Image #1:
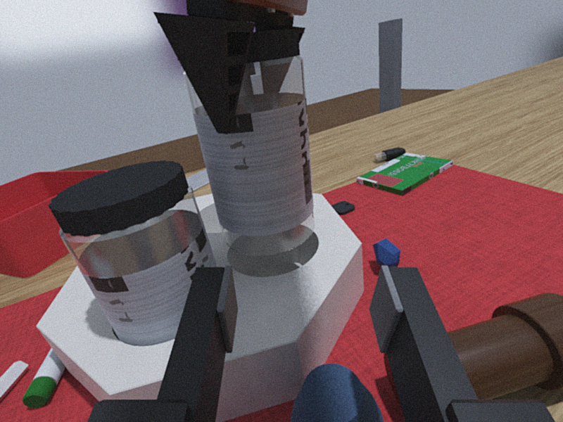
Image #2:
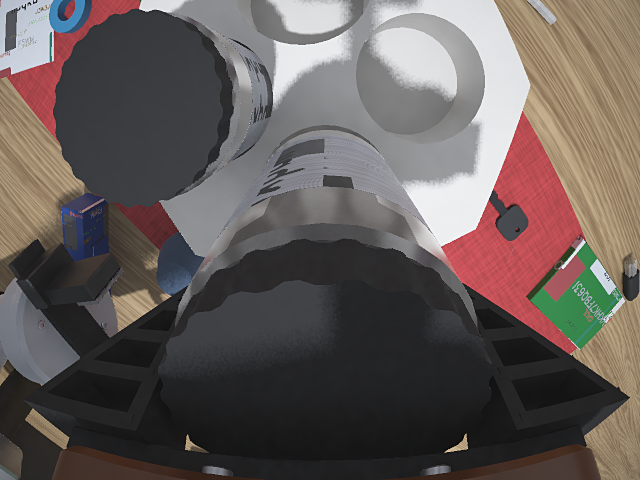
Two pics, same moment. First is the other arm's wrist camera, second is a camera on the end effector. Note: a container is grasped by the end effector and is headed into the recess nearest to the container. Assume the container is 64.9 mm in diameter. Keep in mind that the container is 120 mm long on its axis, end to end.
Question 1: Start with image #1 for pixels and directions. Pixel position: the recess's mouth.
(272,246)
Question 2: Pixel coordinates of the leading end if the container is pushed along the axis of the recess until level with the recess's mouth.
(272,245)
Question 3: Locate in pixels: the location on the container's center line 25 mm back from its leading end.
(264,197)
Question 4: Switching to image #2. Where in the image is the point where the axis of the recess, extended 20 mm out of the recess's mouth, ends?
(325,202)
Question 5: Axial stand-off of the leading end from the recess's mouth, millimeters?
14.4 mm
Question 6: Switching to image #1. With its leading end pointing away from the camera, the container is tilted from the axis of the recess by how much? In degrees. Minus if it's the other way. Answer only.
1
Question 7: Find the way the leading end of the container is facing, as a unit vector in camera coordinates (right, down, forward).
[0.11, 0.88, 0.46]
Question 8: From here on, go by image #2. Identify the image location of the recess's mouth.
(325,190)
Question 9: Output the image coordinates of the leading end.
(326,197)
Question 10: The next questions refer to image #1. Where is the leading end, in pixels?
(269,228)
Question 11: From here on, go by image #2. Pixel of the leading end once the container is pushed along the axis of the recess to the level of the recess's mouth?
(326,189)
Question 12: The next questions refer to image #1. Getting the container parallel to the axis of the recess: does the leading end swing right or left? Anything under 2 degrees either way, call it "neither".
Right
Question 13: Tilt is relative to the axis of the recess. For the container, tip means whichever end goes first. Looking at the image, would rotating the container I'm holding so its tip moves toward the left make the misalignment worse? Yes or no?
Yes
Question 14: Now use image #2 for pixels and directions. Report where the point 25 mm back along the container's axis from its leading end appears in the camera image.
(326,217)
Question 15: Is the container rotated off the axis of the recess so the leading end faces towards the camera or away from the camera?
Towards
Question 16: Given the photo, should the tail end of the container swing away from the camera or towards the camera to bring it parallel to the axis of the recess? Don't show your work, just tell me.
Towards
